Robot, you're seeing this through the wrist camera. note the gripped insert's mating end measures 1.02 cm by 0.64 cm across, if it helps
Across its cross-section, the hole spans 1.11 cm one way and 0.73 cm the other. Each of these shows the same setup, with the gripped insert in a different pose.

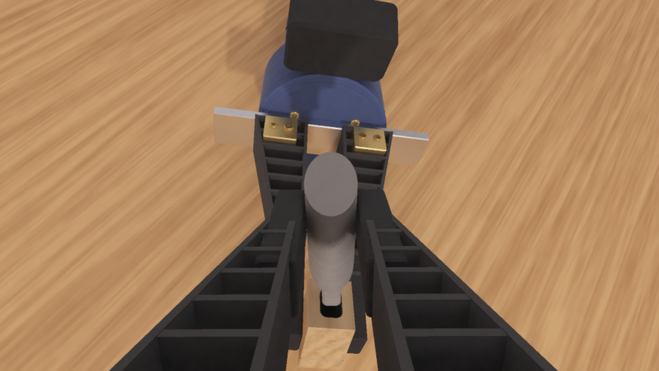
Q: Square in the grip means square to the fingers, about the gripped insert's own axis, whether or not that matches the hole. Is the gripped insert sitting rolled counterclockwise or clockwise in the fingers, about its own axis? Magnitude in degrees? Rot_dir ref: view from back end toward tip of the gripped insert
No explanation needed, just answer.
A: 0 deg
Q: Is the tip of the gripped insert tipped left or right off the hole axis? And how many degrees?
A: right, 9 deg
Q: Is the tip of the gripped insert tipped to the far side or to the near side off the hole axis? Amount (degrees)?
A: far side, 3 deg
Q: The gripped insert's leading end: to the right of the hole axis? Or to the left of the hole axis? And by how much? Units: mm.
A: left, 1 mm
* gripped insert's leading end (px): (331, 293)

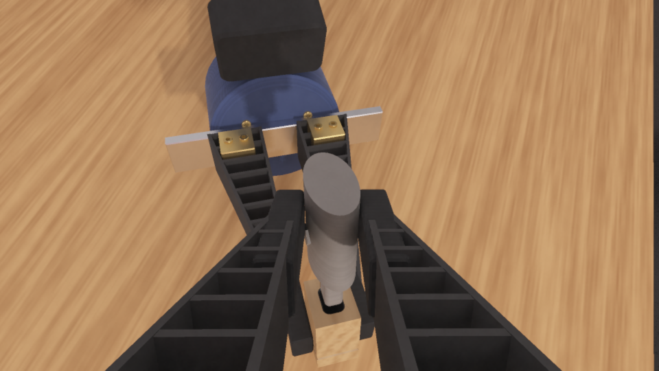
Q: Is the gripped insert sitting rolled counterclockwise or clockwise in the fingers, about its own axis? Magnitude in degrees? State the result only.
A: counterclockwise, 15 deg
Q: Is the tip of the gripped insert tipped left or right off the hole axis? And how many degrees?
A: 0 deg
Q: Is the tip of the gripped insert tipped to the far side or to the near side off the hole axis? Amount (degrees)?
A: 0 deg
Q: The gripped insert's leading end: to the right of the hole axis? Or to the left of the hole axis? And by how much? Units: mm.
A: 0 mm
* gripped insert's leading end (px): (331, 293)

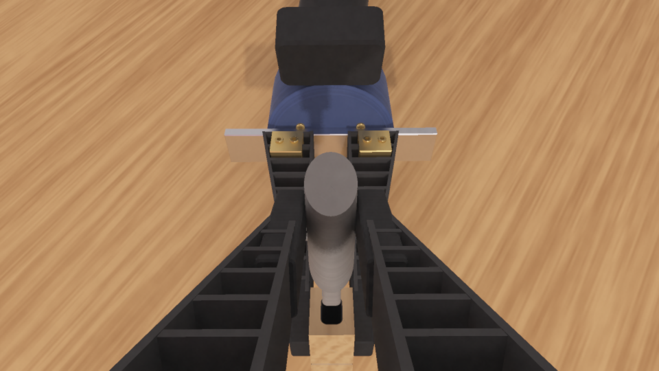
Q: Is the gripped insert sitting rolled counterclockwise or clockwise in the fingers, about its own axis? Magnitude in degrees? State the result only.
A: 0 deg
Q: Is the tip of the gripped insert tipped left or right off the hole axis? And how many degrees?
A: 0 deg
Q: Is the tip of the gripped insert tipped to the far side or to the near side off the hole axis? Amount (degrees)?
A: 0 deg
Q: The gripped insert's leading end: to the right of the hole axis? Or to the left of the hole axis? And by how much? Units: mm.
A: 0 mm
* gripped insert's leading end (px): (331, 293)

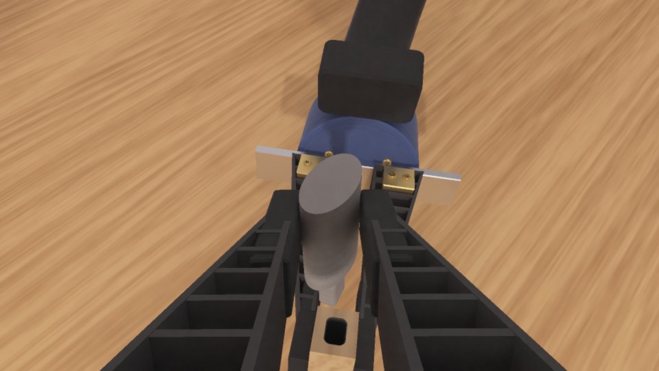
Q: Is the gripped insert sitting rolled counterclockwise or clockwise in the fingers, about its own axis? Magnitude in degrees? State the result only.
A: clockwise, 25 deg
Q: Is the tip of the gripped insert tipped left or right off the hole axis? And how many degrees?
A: right, 5 deg
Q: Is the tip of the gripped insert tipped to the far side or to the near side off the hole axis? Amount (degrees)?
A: far side, 6 deg
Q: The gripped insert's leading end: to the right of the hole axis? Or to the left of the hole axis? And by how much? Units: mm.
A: left, 3 mm
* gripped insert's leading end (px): (332, 293)

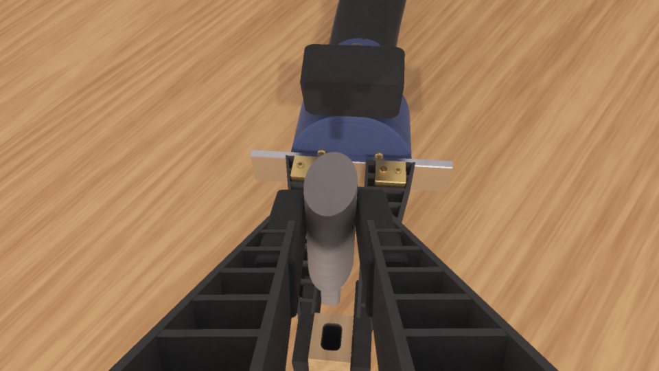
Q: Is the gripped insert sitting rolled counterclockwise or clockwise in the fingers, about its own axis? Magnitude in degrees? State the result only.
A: clockwise, 6 deg
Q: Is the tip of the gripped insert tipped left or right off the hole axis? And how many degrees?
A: 0 deg
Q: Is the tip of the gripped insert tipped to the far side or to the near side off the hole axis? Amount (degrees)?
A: 0 deg
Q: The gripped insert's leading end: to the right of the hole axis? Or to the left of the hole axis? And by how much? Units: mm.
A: 0 mm
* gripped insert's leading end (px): (331, 293)

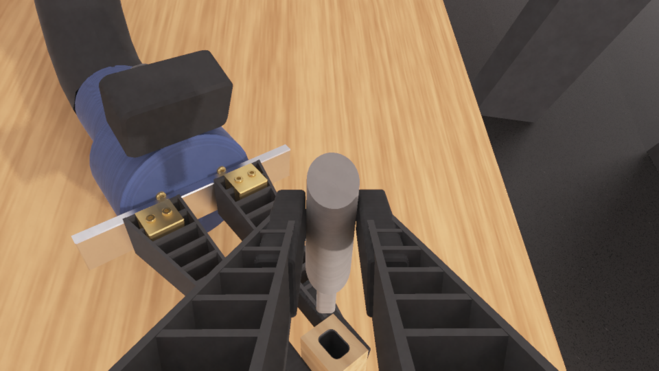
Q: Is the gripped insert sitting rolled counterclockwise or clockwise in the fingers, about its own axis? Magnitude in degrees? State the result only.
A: 0 deg
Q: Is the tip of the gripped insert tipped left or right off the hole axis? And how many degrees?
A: left, 2 deg
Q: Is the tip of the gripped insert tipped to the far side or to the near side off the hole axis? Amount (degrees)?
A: near side, 3 deg
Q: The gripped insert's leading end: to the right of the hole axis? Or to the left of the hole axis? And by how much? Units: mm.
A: left, 3 mm
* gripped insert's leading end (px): (325, 301)

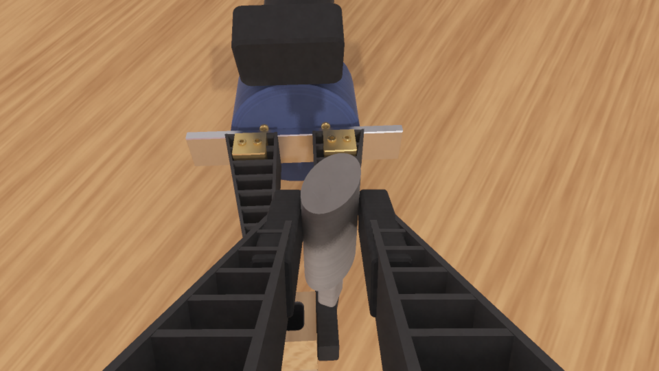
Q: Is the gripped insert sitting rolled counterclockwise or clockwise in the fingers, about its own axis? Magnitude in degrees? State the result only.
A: clockwise, 21 deg
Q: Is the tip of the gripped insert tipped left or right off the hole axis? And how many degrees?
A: left, 1 deg
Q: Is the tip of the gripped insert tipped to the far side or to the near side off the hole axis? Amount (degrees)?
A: 0 deg
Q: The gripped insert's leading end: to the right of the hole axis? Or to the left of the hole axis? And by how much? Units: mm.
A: right, 14 mm
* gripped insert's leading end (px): (330, 294)

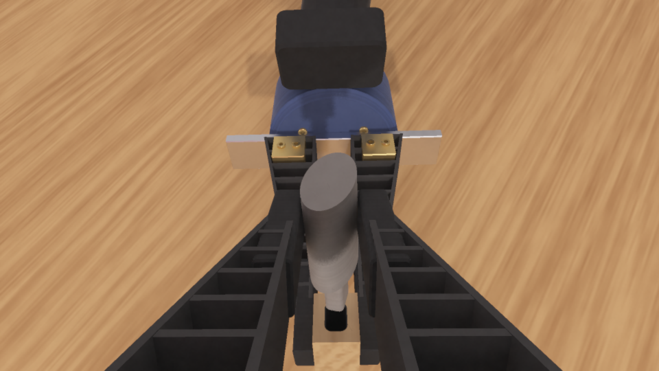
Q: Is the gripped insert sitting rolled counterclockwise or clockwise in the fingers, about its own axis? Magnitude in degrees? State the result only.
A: clockwise, 14 deg
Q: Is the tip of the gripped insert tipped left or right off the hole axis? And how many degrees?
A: right, 1 deg
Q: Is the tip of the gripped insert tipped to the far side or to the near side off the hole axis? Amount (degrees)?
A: near side, 2 deg
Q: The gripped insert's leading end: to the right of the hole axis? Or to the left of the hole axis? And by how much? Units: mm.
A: right, 1 mm
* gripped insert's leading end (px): (337, 299)
